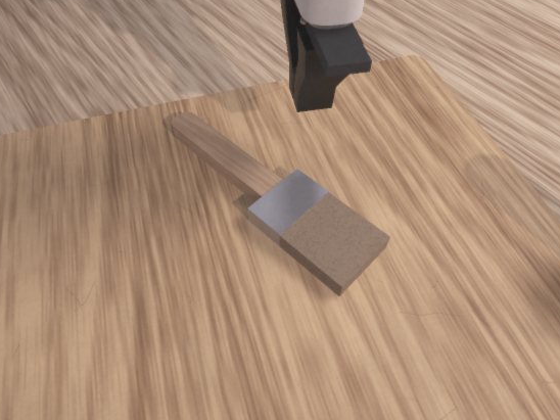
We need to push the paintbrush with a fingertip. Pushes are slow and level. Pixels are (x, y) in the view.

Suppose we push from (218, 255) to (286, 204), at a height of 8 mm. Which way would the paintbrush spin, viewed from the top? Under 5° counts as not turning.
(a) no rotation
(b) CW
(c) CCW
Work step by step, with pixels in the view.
In the view, it goes mostly right.
The center of mass is at (277, 197).
The push's line passes below the center of mass.
Pushing right, below the center of mass, turns it counterclockwise.
Answer: c
